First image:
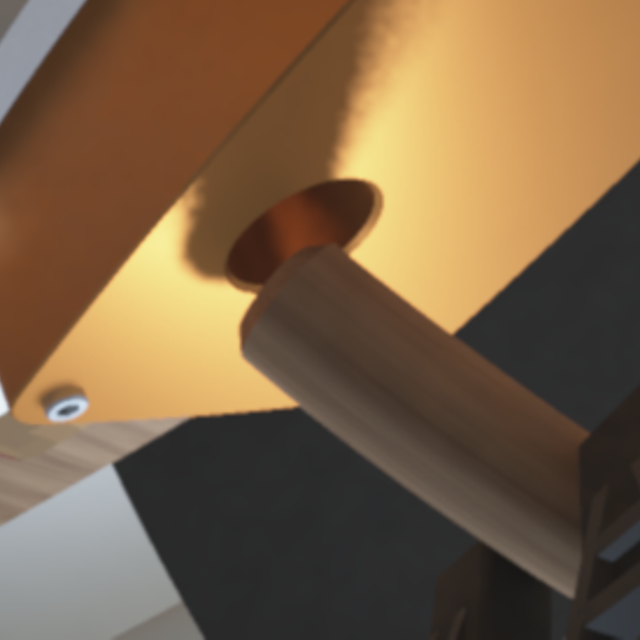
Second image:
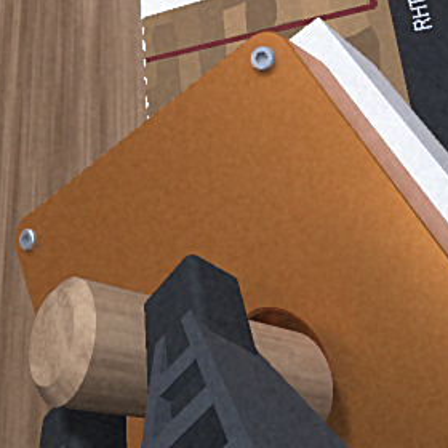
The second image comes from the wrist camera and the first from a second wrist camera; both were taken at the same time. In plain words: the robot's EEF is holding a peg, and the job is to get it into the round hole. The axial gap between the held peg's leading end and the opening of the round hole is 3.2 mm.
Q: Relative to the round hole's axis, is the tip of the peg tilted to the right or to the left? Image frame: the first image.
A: left
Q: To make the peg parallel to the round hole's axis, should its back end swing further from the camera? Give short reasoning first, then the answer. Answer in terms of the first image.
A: If it were straight, the peg would be seen about 65° from end-on
It's seen about 79° from end-on
Its back end leans 79 - 65 = 14° further from the camera, so its tip points nearer to the camera
=> no
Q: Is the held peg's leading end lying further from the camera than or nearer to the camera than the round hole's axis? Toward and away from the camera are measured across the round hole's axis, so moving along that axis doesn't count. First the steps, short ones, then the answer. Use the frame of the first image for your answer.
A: The first image: tip at (274, 289), round hole at (306, 239)
The second image: tip at (301, 383), round hole at (278, 364)
Let g be the gap along the axis, d the offset away from the first image's camera, and s the offset to the right in the first image
s ≈ -4.9 mm
In the first image it looks 2.4 mm out along the axis: 0.89 g + 0.46 d + 0.02 s = 2.4
In the second image it looks 3.6 mm across the axis (down is positive): -0.82 d - 0.57 s = 3.6
Solving: g = 3.3 mm, d = -1.0 mm
=> nearer
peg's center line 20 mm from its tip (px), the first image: (453, 428)
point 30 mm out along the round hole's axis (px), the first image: (491, 513)
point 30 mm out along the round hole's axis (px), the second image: (184, 420)
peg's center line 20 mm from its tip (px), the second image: (205, 364)
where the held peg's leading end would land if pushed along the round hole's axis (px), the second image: (308, 377)
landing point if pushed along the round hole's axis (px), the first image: (258, 261)
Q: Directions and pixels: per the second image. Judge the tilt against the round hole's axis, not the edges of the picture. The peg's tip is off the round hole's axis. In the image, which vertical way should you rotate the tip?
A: Up
